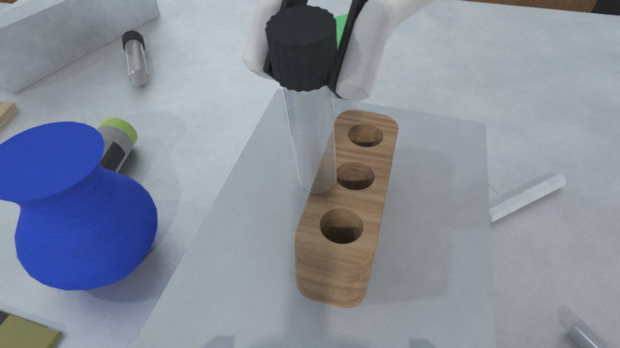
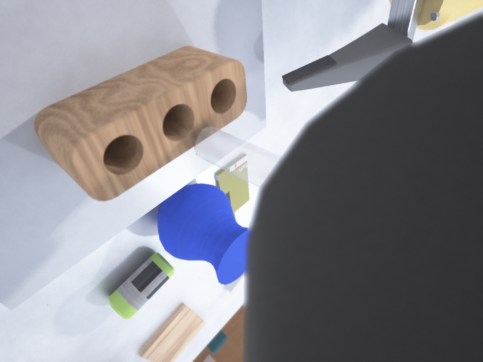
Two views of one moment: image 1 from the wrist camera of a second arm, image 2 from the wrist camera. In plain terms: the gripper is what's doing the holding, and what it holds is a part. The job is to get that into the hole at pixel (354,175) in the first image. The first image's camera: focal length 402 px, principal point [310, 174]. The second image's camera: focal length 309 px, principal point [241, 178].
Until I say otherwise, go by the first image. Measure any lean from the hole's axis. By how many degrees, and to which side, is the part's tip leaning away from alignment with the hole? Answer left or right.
5 degrees, right

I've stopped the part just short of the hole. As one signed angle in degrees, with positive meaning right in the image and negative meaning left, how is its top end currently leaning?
-5°

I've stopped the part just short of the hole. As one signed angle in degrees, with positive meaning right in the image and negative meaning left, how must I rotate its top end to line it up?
5°

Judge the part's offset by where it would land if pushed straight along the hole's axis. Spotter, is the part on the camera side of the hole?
Yes

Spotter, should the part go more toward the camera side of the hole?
No

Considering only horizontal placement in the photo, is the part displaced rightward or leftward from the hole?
It's displaced leftward.

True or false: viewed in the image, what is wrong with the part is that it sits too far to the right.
False

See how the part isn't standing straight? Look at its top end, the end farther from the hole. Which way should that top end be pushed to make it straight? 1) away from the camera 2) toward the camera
1
